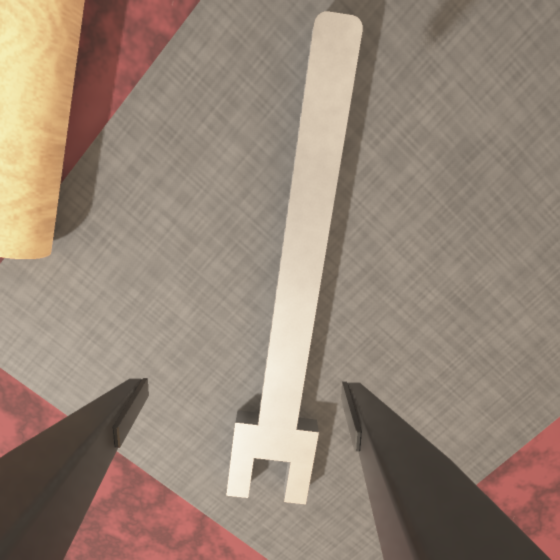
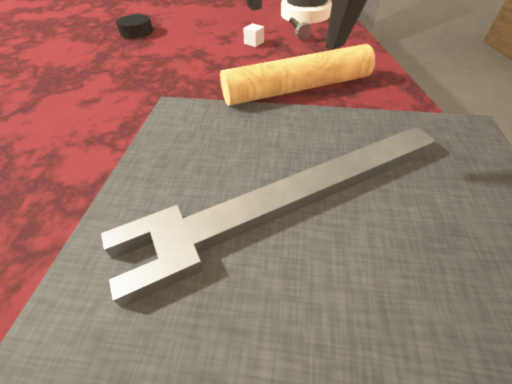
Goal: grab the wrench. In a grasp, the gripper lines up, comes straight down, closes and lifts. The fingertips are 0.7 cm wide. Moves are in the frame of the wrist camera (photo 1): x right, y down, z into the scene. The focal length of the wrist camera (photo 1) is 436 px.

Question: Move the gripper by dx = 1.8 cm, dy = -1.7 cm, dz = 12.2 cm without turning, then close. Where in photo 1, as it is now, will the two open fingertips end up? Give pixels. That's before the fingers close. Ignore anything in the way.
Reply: (237, 309) and (342, 311)

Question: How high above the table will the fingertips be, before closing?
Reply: 0.4 cm

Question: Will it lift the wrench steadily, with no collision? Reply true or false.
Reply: true
